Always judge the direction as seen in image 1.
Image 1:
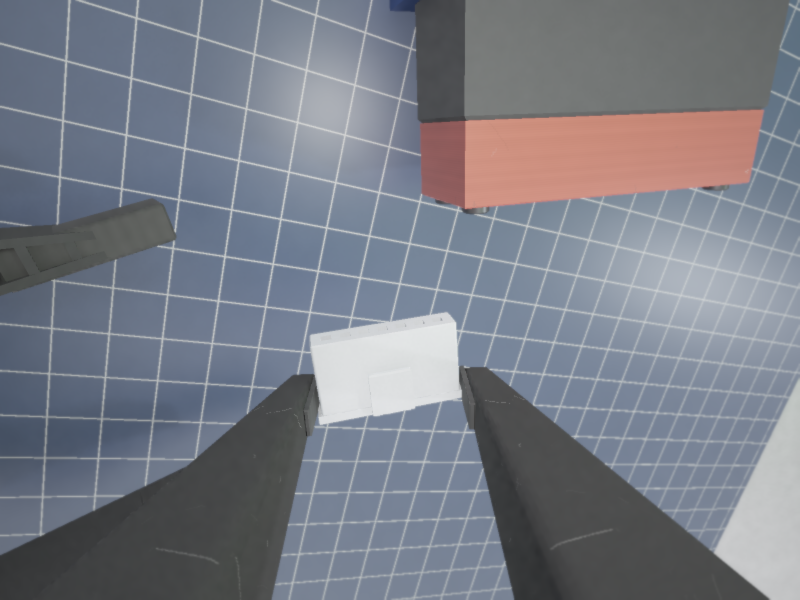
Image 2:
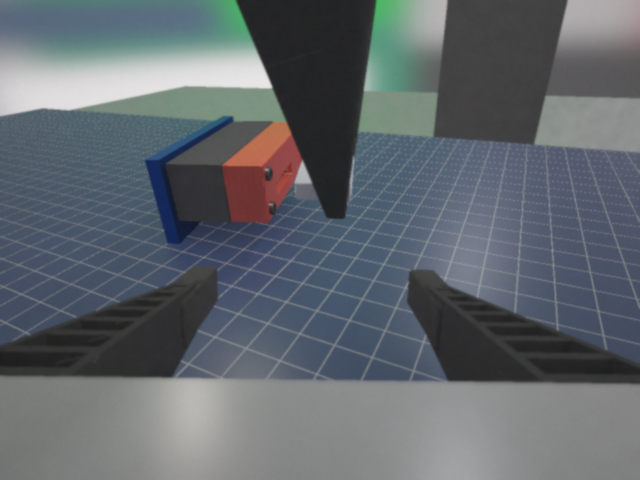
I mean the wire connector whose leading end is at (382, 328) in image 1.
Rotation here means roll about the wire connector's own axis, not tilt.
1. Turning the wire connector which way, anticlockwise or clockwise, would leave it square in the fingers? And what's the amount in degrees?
Clockwise, 10°
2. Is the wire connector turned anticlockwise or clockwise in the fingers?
Anticlockwise
